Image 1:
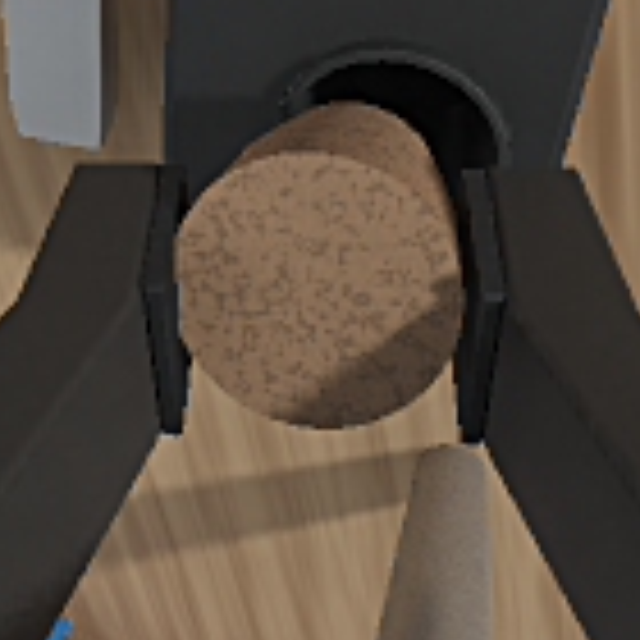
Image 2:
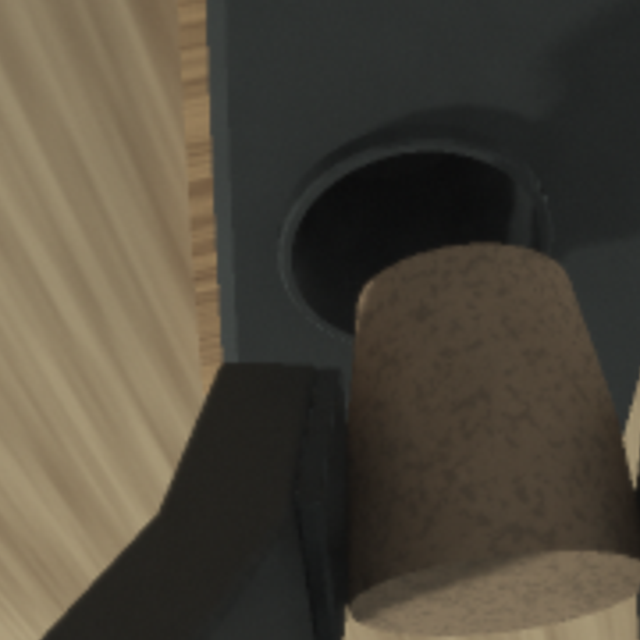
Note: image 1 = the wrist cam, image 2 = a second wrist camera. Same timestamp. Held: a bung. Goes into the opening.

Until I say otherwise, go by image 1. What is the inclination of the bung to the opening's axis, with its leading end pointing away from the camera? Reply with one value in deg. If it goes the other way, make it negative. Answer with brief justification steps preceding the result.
Leading end at [348, 189]
30 mm back along its center line: [314, 288]
If it were straight, that would be at [299, 367]
The difference has a component of 68.8 px towards the camera
At about 7.32 px/mm, that's 68.8 / 7.32 = 9.4 mm
Its tail end leans asin(9.4 / 30) = 18° that way, so its leading end points away from the camera
So: 18

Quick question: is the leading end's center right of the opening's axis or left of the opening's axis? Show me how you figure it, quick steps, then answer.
Leading end at [348, 189], opening at [388, 152]
Gap along the axis ≈ 8.2 mm
Pushed straight in, it lands at [359, 151]
Its miss has a component of 29.2 px left
Scale that way ≈ 7.91 px/mm
Offset = 29.2 / 7.91 = 3.7 mm
So: left
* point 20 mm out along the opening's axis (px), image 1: [365, 253]
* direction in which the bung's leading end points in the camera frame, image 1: [0.21, -0.23, 0.95]
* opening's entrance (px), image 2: [417, 253]
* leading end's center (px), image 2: [464, 300]
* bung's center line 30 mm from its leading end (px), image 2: [499, 582]
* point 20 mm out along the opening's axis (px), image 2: [444, 389]
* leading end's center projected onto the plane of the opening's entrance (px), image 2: [452, 248]
